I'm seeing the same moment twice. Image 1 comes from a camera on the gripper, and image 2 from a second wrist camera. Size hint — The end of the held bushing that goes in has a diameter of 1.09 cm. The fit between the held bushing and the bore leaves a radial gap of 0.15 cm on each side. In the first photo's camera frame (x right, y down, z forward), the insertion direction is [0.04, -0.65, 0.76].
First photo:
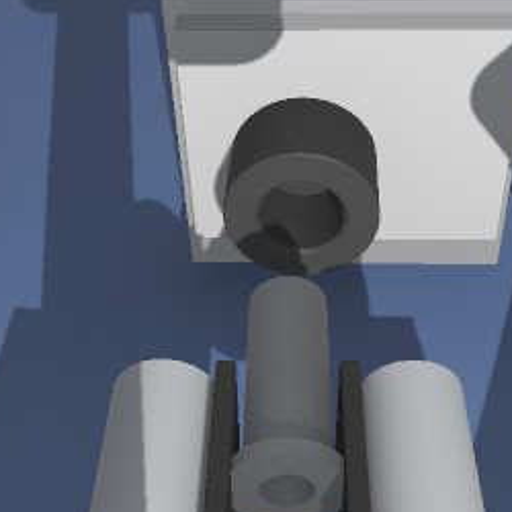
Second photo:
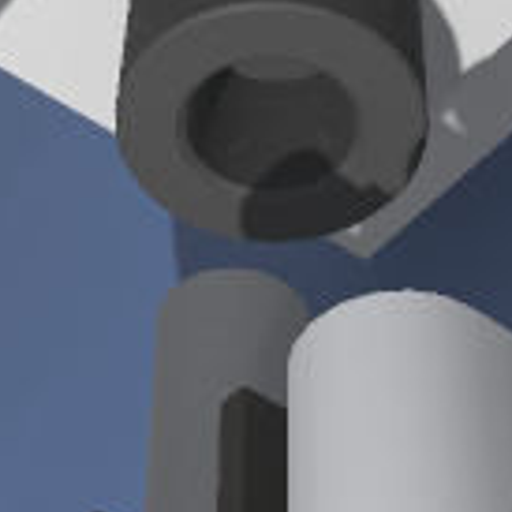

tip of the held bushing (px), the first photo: [288, 304]
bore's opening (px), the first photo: [301, 219]
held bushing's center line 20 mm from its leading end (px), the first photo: [287, 416]
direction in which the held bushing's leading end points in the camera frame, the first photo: [0.00, -0.65, 0.76]
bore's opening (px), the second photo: [271, 132]
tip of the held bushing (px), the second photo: [233, 324]
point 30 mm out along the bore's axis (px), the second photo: [262, 416]
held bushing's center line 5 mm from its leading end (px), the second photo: [231, 374]
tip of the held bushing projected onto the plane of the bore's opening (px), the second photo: [242, 129]
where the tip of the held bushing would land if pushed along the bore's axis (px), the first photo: [293, 209]

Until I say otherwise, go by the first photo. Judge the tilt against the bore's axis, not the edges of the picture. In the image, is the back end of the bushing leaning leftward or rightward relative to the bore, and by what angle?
Rightward, 2.0°

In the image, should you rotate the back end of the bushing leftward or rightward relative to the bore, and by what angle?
Leftward, 2.0°

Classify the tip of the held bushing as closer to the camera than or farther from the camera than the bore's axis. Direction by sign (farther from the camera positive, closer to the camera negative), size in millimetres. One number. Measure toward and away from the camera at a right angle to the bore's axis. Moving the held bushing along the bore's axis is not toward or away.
-1.9

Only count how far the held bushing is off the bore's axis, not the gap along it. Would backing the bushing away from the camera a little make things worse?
No

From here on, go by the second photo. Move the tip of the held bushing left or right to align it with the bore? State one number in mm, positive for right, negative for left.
2.3
